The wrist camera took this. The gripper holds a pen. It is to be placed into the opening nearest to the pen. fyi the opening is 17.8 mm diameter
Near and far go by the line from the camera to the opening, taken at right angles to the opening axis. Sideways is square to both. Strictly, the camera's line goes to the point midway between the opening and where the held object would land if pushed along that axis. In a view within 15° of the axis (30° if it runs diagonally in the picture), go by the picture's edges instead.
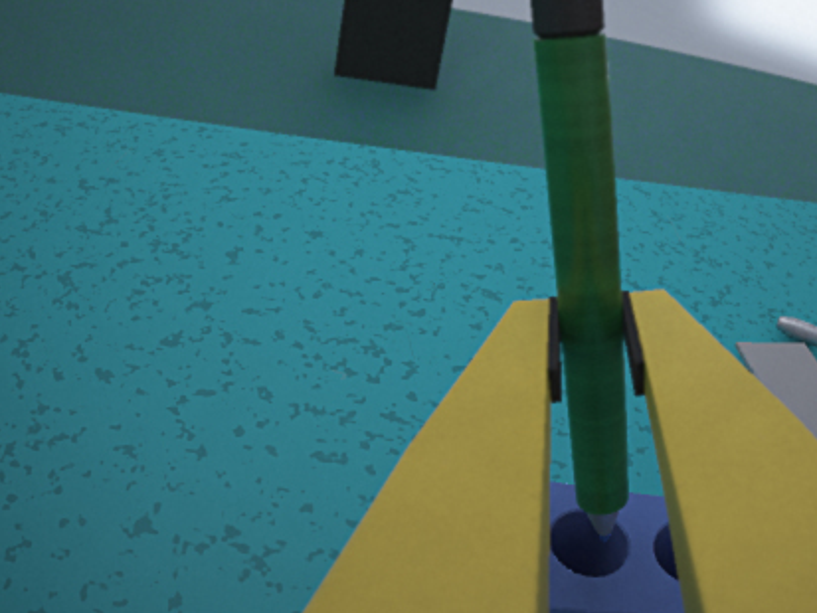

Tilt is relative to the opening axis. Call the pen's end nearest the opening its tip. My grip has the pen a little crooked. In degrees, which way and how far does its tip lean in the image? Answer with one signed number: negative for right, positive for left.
-21°

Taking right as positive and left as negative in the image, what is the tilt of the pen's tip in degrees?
21°

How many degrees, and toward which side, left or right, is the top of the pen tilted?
21 degrees, left

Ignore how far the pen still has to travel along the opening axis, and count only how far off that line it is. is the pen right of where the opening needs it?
yes
